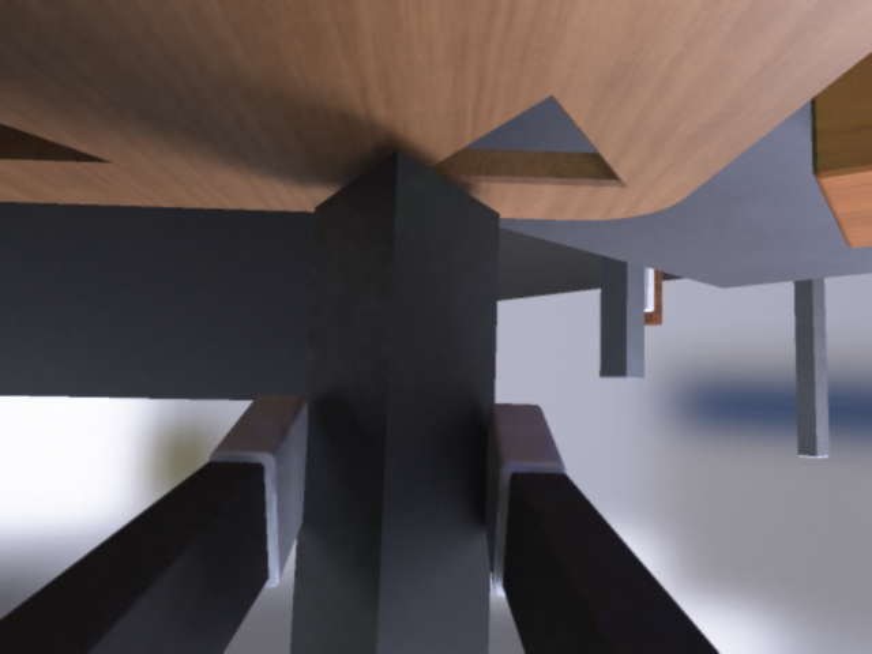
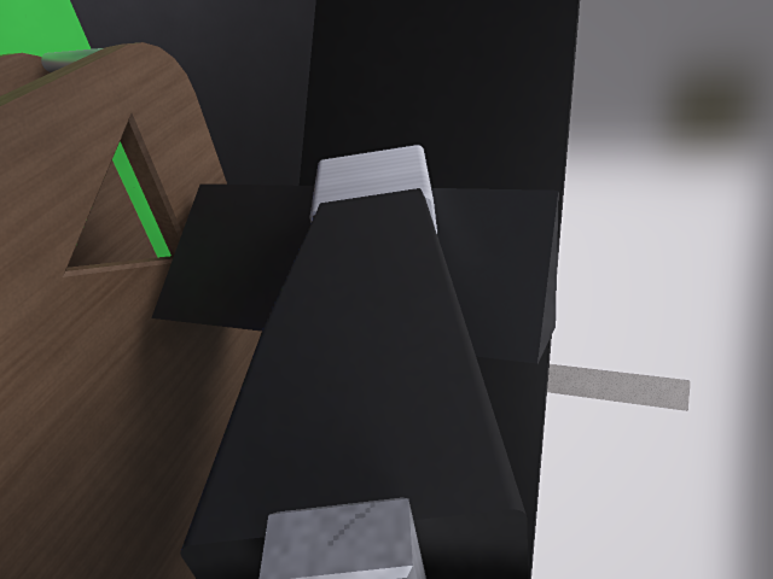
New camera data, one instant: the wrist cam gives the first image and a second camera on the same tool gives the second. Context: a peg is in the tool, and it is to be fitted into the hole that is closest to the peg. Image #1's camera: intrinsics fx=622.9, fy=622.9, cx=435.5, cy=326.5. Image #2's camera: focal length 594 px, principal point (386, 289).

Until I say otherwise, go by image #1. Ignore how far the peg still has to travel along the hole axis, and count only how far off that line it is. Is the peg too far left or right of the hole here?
left
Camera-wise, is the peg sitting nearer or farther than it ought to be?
farther
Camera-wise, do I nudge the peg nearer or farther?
nearer
